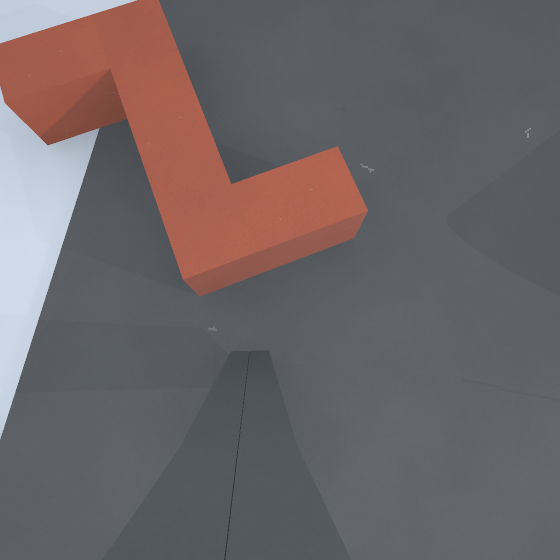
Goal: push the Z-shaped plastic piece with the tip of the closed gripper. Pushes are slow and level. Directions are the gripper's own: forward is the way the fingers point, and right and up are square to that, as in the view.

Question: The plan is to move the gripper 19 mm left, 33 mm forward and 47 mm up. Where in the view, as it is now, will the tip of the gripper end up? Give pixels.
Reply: [196, 206]

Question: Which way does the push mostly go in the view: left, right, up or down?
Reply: up

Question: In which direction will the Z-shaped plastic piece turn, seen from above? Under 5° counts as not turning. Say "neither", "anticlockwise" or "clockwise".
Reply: neither

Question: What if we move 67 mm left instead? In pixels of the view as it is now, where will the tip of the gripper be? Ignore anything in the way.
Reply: [46, 375]
